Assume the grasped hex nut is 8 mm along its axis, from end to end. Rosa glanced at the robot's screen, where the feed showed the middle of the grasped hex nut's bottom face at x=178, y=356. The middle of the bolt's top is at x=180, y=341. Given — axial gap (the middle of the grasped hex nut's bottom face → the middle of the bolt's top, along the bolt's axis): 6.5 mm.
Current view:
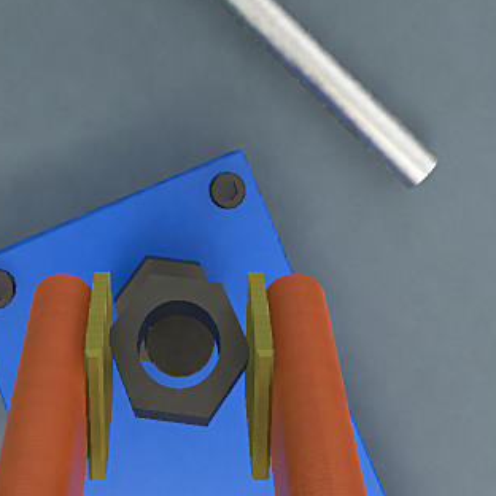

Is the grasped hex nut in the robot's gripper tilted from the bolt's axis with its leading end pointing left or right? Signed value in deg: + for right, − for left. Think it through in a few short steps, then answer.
Leading end at x=178, y=356
10 mm back along its center line: x=178, y=340
If it were straight, that would be at x=184, y=371
The difference has a component of 5.1 px left
At about 8.1 px/mm, that's 5.1 / 8.1 = 0.6 mm
Its tail end leans asin(0.6 / 10) = 3° that way, so its leading end points right
So: 3

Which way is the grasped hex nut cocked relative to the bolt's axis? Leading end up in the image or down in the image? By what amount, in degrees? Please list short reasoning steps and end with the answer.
Leading end at x=178, y=356
10 mm back along its center line: x=178, y=340
If it were straight, that would be at x=184, y=371
The difference has a component of 29.6 px up in the image
At about 8.65 px/mm, that's 29.6 / 8.65 = 3.4 mm
Its tail end leans asin(3.4 / 10) = 20° that way, so its leading end points down in the image
So: Down, 20°

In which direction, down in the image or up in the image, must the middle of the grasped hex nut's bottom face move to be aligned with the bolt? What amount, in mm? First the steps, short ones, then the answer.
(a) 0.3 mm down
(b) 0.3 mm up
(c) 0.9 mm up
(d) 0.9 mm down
Leading end at x=178, y=356, bolt at x=180, y=341
Gap along the axis ≈ 6.5 mm
Pushed straight on, it lands at x=175, y=347
Its miss has a component of 6.6 px down in the image
Scale that way ≈ 7.67 px/mm
Offset = 6.6 / 7.67 = 0.9 mm
So: c

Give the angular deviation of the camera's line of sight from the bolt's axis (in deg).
10°

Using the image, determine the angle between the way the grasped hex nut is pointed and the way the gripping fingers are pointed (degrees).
51°

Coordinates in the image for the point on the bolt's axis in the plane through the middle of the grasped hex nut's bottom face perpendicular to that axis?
x=183, y=349

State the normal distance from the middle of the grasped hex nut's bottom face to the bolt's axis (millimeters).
1.1 mm
